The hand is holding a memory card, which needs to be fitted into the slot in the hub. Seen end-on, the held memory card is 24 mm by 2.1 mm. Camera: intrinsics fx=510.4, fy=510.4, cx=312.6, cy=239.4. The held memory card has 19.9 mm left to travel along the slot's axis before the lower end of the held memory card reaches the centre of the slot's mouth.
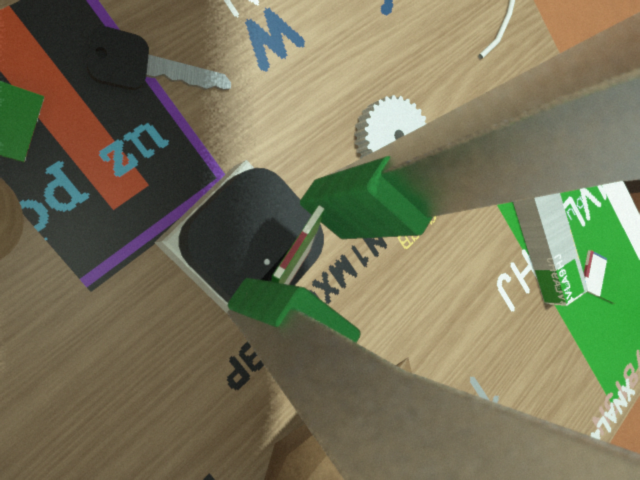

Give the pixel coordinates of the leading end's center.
(289,278)
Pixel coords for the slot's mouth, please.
(274,270)
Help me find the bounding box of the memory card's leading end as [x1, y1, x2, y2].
[266, 247, 310, 311]
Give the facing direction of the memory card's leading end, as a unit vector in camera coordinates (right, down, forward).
[-0.13, 0.38, 0.92]
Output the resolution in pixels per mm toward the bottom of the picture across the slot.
2.8
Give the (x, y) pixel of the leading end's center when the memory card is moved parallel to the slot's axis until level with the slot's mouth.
(266,276)
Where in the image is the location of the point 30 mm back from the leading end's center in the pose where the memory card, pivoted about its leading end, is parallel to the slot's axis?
(335,281)
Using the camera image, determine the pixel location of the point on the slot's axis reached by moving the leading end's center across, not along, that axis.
(298,271)
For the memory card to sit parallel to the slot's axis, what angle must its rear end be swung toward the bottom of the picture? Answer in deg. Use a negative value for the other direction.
19
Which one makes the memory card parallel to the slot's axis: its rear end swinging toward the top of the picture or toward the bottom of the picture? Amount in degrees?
down, 19°
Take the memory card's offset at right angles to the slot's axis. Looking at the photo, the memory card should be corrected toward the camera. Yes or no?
No
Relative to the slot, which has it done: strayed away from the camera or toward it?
toward
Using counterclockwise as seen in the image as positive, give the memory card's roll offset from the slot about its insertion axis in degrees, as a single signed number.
8
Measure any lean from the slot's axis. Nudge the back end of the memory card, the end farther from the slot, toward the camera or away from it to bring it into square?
Away from it
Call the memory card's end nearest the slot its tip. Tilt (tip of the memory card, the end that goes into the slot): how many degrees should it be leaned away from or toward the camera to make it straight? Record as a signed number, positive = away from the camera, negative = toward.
-20°
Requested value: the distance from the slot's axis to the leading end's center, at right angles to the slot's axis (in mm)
4 mm
